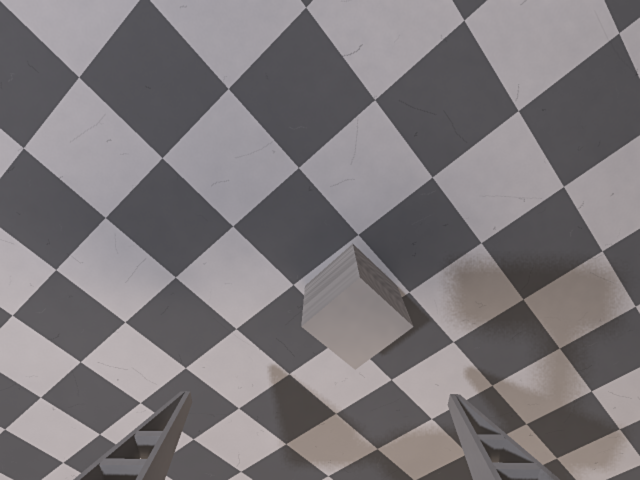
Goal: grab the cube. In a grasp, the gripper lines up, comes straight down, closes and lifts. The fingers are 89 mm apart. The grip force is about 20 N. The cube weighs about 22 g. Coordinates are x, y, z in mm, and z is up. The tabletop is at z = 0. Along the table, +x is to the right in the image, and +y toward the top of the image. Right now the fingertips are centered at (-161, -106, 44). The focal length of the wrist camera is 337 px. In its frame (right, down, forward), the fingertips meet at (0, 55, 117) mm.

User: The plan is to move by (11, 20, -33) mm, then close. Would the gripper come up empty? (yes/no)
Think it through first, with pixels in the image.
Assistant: Open fingertips: (238, 295) and (454, 298)
Their height above the table: 11 mm
Way in: clear.
The fingers overlap it by 18 mm from their tips.
Width at the pads: 40 mm
Once gripped, the pads press on it head-on.
Weight: about 22 g
Center of mass: (353, 304), 1 mm horizontally from the middle of where it's gripped
The pads can hold that.
Answer: no
